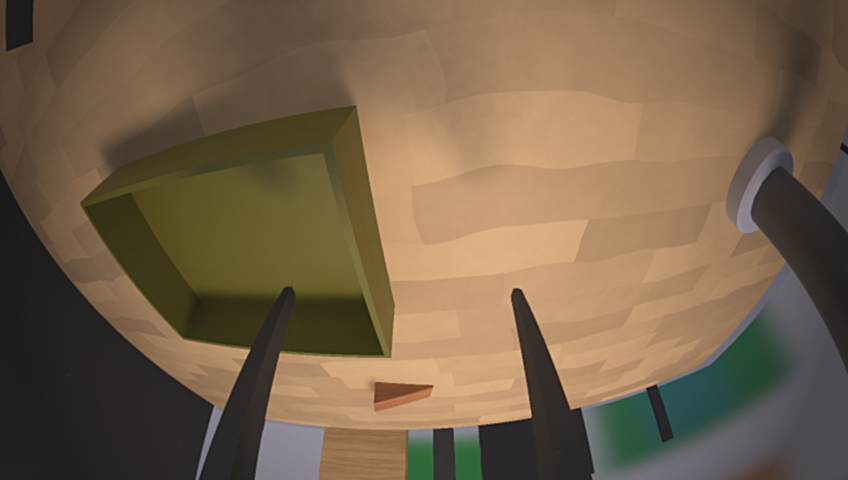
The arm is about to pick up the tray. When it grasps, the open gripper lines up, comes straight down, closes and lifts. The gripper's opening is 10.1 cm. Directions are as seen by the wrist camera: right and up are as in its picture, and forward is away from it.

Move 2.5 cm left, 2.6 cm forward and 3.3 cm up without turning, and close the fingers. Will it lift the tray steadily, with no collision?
Yes

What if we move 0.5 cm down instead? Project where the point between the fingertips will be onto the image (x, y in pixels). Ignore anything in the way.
(400, 303)

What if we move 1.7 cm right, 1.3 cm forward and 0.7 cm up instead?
(437, 273)

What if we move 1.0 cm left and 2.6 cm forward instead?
(385, 284)

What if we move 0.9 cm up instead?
(399, 272)

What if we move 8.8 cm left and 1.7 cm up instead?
(230, 253)

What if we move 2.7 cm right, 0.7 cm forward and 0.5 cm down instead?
(459, 301)

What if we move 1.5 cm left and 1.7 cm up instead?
(367, 254)

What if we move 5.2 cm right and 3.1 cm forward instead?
(498, 282)
